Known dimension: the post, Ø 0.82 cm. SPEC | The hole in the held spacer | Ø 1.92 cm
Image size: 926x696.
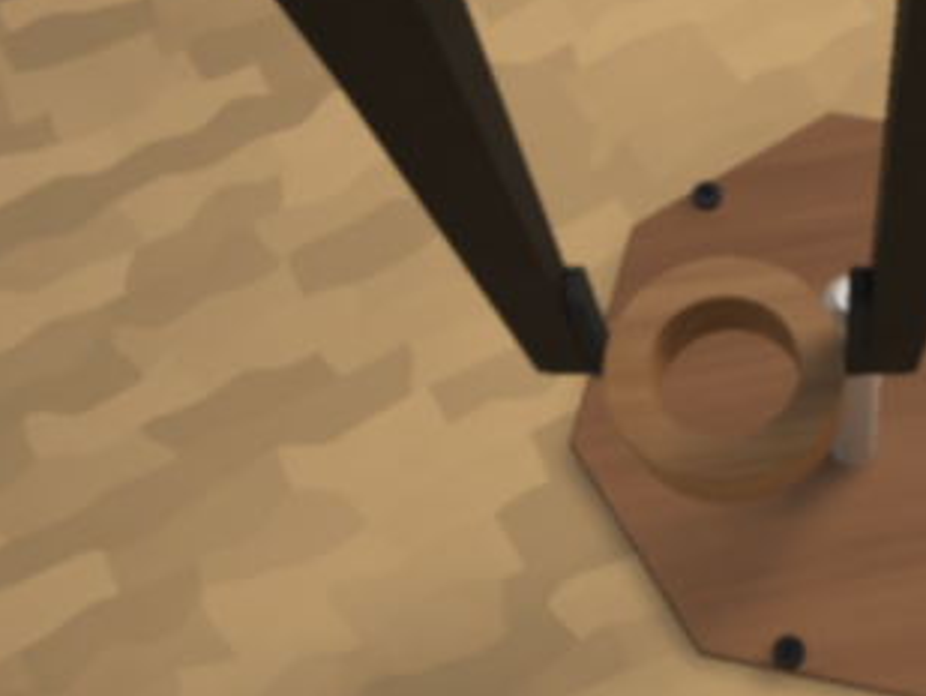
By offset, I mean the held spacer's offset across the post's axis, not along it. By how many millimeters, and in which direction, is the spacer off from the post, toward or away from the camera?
12.8 mm toward the camera
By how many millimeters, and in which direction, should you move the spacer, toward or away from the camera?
12.8 mm away from the camera
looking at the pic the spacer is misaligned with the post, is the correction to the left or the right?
to the right
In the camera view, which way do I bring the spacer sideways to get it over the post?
To the right
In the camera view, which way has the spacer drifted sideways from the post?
To the left
